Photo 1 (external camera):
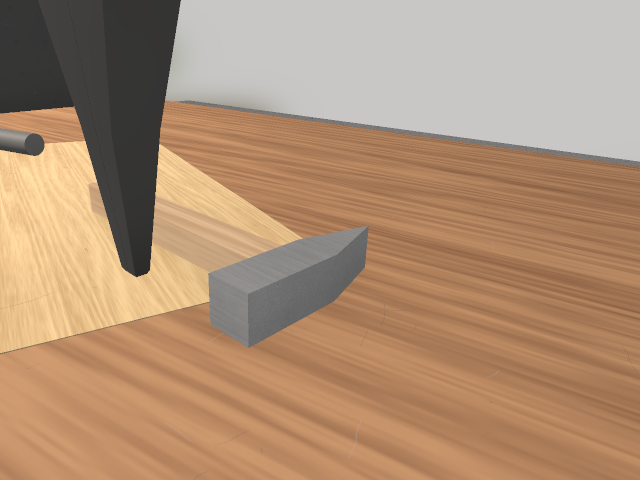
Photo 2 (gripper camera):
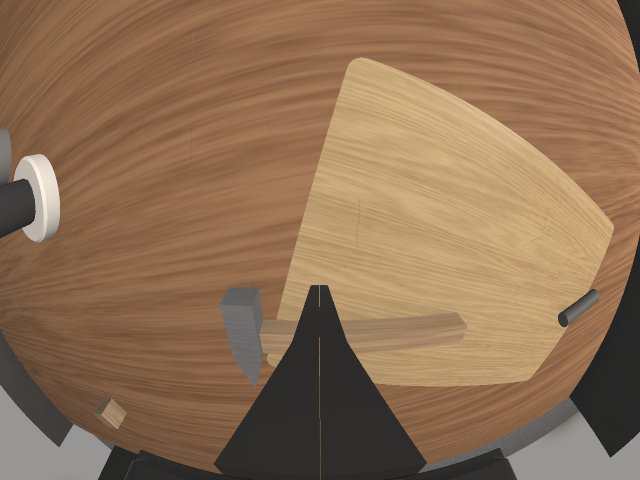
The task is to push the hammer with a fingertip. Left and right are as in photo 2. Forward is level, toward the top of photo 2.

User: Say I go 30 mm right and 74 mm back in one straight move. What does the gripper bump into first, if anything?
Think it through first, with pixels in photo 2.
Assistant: Path of the gripper's tip: (319, 288) to (356, 364)
Height above the table: 10 mm to 10 mm
After 34 mm, a finger hits the hammer at (337, 335).
Answer: The hammer
